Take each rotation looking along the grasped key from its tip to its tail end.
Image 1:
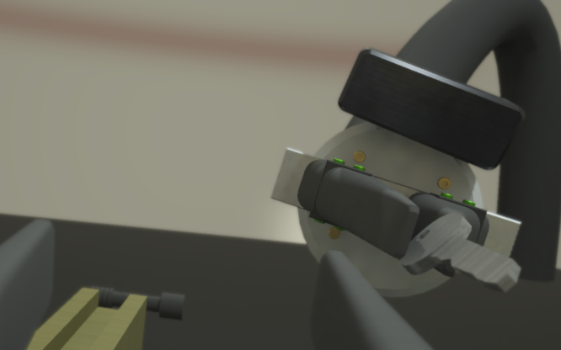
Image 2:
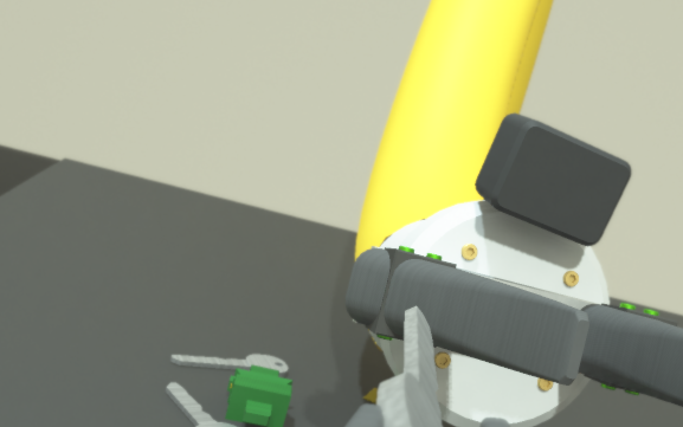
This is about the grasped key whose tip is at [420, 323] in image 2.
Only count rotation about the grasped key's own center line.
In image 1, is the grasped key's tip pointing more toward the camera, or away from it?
toward
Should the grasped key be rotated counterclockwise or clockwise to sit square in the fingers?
counterclockwise
